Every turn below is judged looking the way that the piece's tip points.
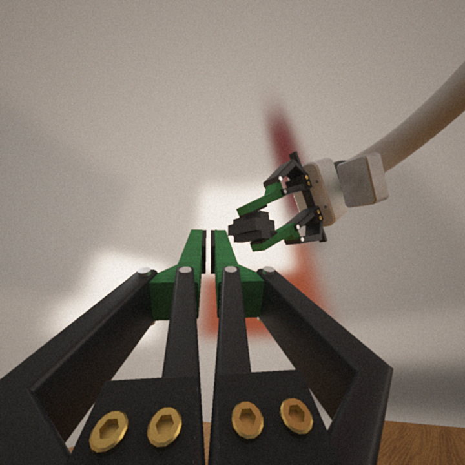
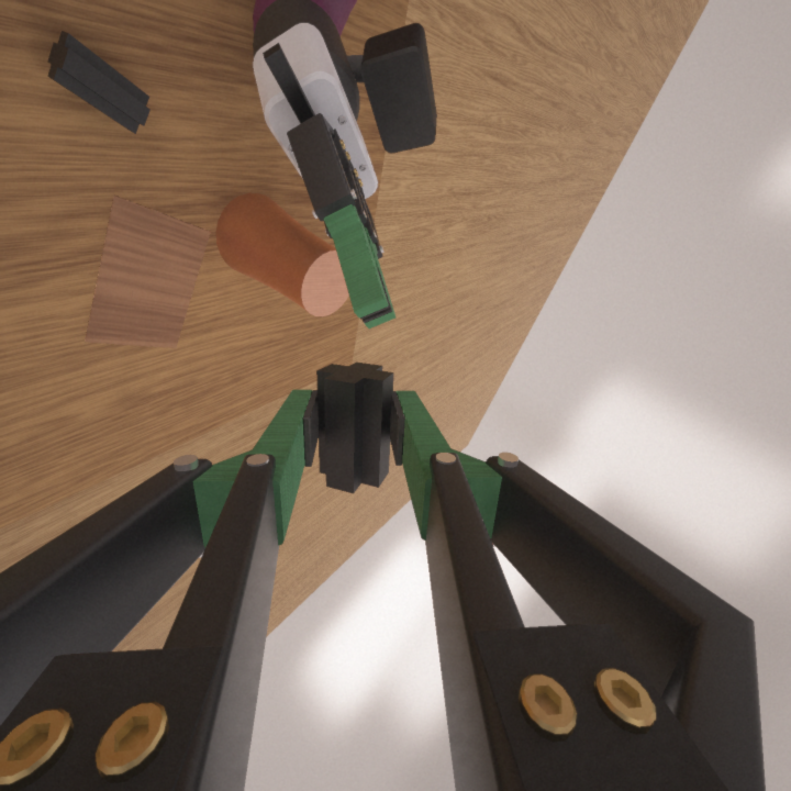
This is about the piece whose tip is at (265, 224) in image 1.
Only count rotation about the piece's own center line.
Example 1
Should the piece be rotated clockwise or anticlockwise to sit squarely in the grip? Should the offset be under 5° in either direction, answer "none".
clockwise
